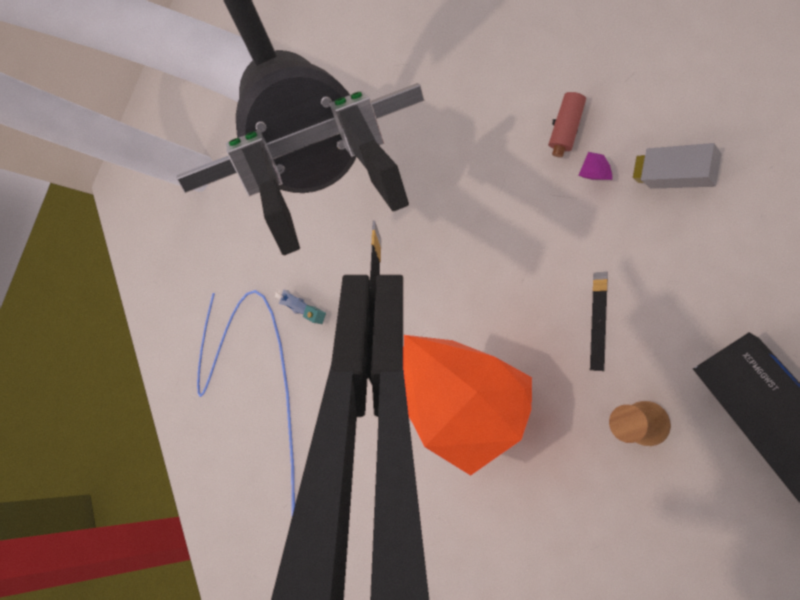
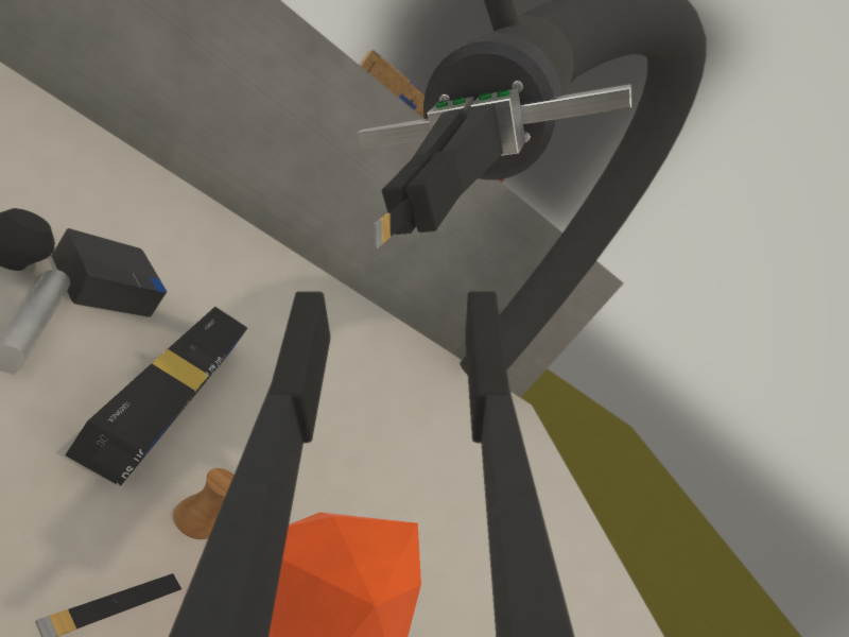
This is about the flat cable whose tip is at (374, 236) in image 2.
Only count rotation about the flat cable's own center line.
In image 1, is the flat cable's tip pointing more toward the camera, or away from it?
away

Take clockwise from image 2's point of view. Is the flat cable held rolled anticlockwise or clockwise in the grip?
clockwise

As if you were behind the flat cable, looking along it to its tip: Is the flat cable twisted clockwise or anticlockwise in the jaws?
anticlockwise

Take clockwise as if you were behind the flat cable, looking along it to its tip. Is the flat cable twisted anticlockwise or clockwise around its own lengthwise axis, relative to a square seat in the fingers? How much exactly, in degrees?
anticlockwise, 13°

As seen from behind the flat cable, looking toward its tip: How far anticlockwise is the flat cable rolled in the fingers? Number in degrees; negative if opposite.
13
